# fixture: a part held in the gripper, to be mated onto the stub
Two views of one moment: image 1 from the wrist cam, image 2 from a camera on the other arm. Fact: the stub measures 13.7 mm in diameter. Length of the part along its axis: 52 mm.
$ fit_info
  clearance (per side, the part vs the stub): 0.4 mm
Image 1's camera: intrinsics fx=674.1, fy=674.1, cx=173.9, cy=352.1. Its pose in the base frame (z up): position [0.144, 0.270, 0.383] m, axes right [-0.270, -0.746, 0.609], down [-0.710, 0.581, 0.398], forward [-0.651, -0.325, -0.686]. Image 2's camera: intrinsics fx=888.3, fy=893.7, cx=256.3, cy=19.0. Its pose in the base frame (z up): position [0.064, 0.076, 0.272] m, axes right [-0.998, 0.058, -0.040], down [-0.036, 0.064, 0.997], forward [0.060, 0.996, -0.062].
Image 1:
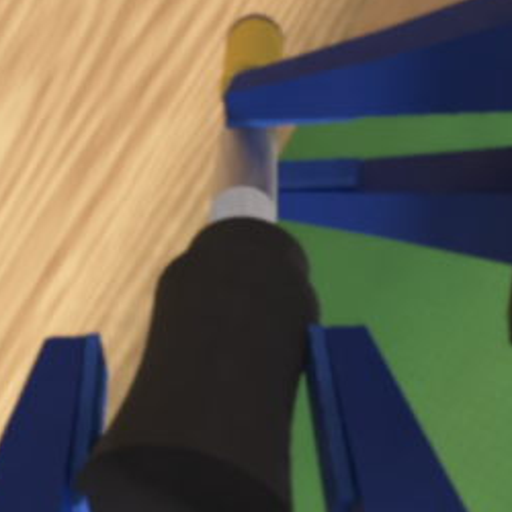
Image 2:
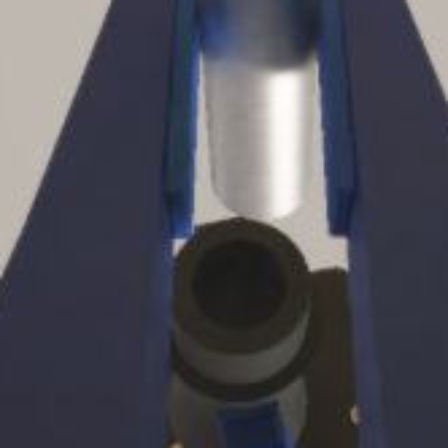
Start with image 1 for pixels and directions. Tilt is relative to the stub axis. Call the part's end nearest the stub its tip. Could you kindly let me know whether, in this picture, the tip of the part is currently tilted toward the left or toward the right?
The tip is tilted toward the right.

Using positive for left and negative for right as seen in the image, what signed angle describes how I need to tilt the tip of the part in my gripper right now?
7°

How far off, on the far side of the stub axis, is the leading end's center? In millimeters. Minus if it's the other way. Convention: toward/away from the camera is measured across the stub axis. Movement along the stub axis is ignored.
-4

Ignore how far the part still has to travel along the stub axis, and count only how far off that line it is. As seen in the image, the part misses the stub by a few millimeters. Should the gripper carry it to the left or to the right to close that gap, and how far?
To the left, 1 mm

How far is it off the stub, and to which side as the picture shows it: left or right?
1 mm to the right
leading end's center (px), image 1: (246, 270)
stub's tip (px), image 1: (242, 216)
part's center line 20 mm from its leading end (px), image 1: (226, 345)
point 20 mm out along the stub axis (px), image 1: (238, 276)
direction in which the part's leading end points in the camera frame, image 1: [0.23, -0.67, 0.71]
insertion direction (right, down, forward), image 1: [0.11, -0.69, 0.71]
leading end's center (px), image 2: (239, 282)
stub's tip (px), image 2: (261, 177)
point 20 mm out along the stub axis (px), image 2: (262, 260)
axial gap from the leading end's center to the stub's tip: 23 mm
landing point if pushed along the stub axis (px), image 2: (235, 190)
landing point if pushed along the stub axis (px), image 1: (250, 200)

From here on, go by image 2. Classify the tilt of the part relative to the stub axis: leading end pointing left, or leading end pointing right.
right

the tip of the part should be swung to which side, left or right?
left

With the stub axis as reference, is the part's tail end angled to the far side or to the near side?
far side
